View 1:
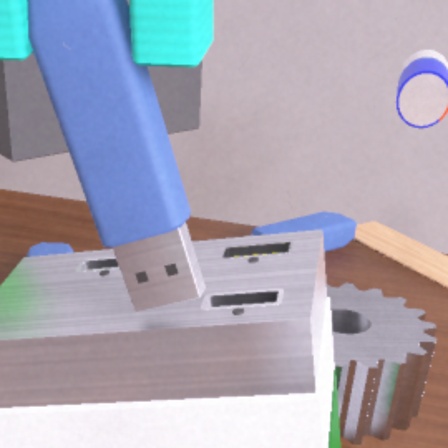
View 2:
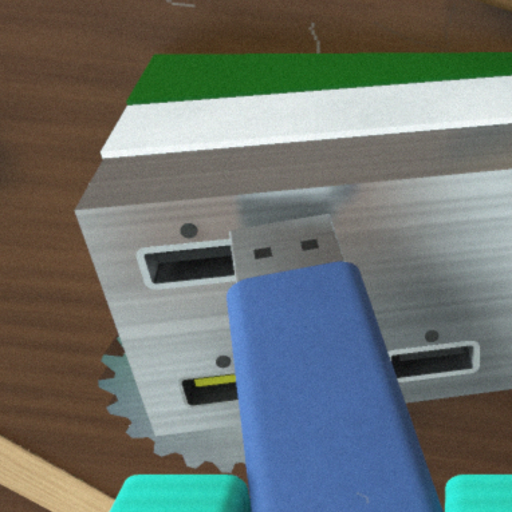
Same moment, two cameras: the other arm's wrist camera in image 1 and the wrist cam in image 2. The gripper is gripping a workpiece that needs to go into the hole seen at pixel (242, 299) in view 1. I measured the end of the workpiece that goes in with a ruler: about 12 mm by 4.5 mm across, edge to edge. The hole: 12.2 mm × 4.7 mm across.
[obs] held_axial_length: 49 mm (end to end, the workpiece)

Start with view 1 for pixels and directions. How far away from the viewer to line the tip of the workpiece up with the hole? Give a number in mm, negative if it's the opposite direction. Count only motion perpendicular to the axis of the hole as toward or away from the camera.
2.1
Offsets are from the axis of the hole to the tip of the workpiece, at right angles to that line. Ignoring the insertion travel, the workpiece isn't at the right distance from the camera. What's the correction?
Move it farther from the camera.
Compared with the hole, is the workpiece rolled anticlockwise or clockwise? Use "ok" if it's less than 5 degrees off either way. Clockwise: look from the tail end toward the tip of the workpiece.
ok
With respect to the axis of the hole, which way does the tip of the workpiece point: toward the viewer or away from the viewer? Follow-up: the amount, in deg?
toward, 7 degrees
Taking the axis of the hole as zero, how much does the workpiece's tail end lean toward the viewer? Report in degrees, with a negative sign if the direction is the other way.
-7
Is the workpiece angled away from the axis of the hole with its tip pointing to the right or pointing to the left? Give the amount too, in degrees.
right, 8 degrees
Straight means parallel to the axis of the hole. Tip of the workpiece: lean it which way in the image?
Left
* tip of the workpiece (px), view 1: (170, 301)
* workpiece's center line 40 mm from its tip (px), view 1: (86, 45)
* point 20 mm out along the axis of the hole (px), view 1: (227, 181)
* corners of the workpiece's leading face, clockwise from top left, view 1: (141, 304), (206, 288), (201, 298), (134, 313)
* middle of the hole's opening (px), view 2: (198, 263)
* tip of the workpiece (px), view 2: (282, 235)
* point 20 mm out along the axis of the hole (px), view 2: (170, 373)
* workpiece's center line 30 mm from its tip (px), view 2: (326, 428)
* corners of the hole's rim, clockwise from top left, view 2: (143, 253), (244, 243), (250, 273), (152, 284)
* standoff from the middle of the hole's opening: 2.7 mm
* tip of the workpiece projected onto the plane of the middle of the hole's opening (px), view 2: (283, 223)
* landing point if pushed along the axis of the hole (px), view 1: (173, 316)
